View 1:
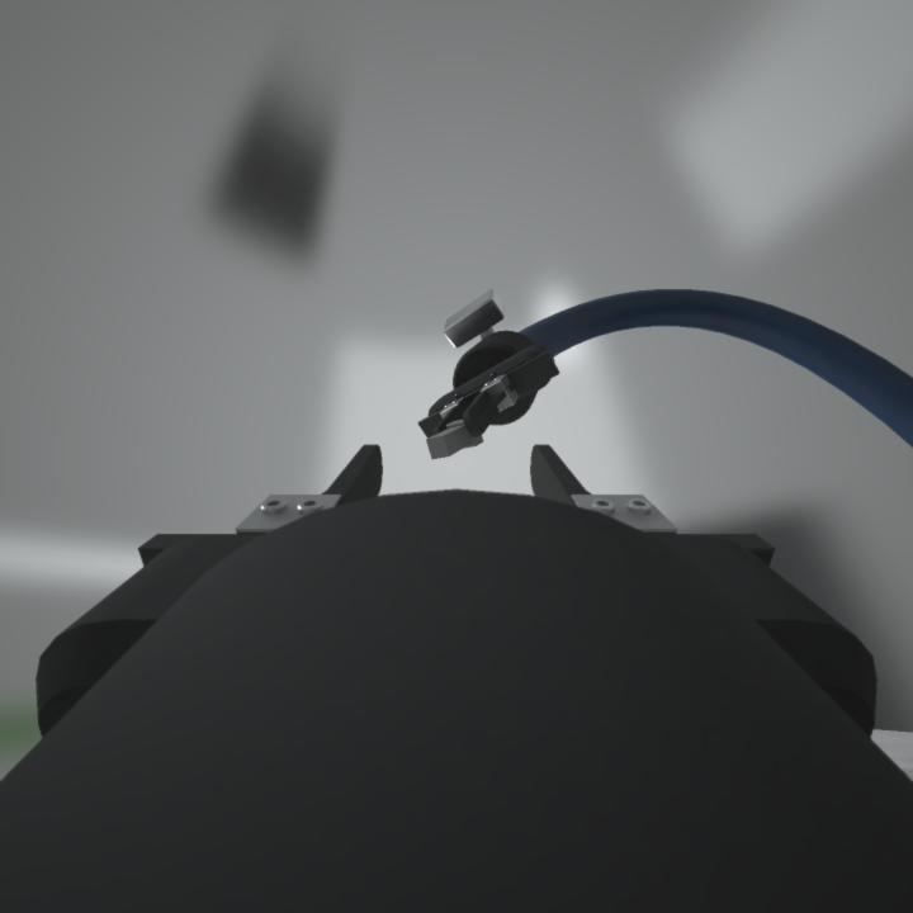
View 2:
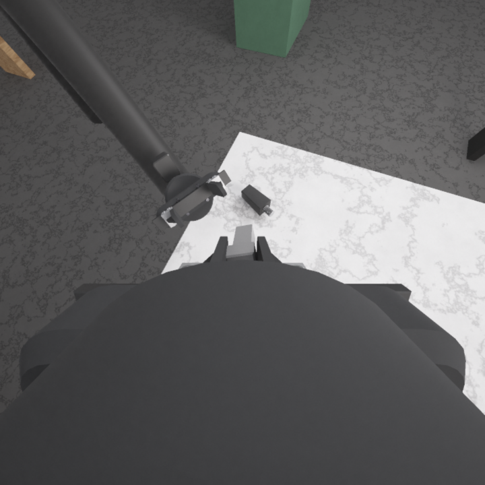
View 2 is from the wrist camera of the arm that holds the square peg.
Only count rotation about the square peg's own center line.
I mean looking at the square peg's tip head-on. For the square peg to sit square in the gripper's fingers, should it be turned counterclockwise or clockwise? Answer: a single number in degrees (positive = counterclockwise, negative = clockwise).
13
